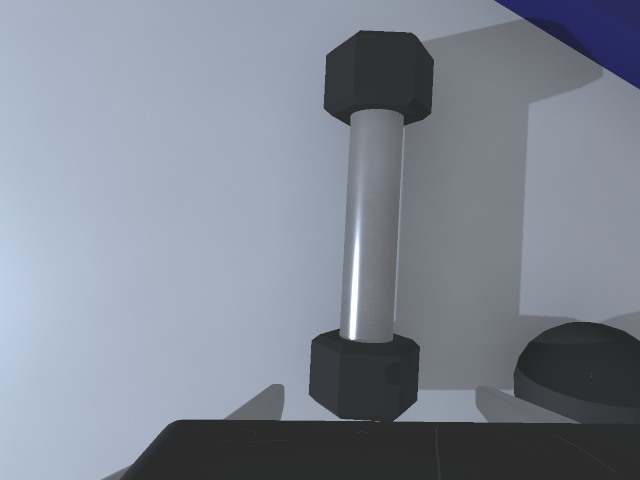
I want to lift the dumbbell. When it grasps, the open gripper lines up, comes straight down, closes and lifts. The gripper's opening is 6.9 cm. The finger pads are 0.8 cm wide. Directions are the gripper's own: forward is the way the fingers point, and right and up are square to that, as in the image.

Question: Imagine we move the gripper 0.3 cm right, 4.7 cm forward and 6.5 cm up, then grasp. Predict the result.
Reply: It's held firmly, and lifts cleanly.

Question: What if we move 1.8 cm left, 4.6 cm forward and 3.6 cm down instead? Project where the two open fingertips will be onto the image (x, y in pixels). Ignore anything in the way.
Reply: (253, 438) and (401, 440)

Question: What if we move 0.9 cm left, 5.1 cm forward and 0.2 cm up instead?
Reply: (275, 353) and (419, 354)
